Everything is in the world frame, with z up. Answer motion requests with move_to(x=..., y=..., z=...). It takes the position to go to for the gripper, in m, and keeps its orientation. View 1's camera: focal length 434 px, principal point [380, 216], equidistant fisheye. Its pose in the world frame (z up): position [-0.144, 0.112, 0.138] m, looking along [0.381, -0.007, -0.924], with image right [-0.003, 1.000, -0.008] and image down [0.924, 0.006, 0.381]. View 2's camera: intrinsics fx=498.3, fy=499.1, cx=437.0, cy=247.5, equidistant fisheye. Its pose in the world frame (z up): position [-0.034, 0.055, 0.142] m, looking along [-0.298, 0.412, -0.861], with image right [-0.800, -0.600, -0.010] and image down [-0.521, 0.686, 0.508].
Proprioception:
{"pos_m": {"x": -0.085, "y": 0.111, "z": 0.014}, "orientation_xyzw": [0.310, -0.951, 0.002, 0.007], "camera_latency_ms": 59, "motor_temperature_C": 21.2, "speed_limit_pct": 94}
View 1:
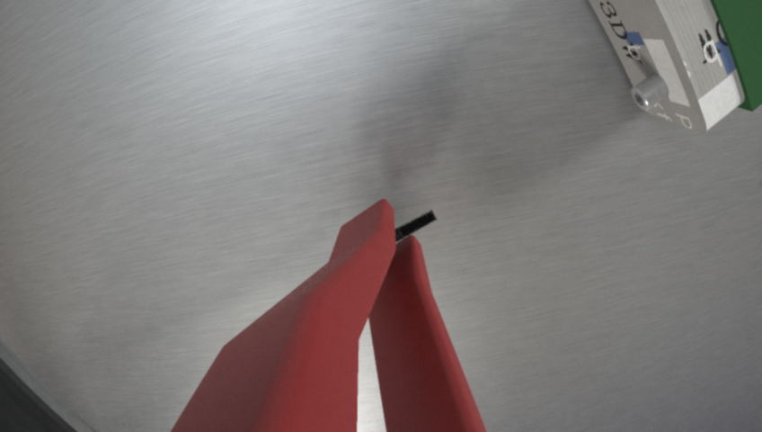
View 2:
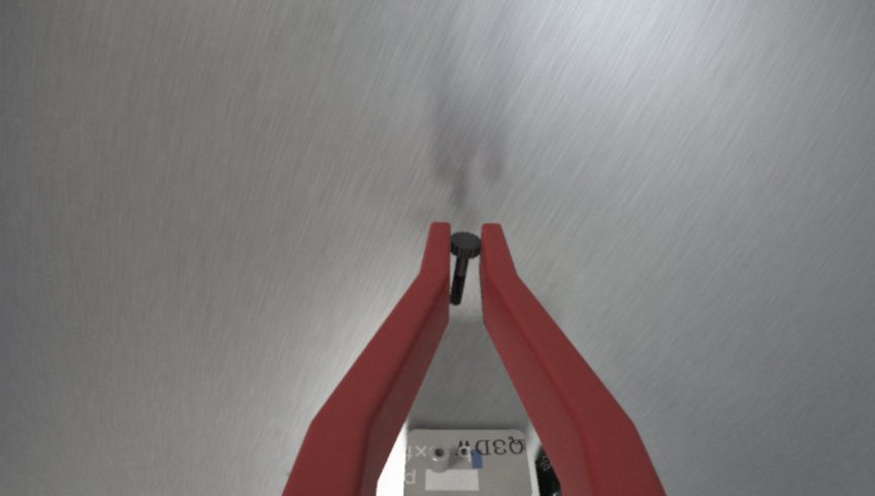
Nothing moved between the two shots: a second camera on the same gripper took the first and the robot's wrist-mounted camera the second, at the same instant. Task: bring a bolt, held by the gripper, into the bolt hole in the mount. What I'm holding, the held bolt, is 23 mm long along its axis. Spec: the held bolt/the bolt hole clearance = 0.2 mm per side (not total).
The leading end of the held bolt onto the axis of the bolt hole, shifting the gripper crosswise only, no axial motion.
move_to(x=-0.082, y=0.113, z=0.019)
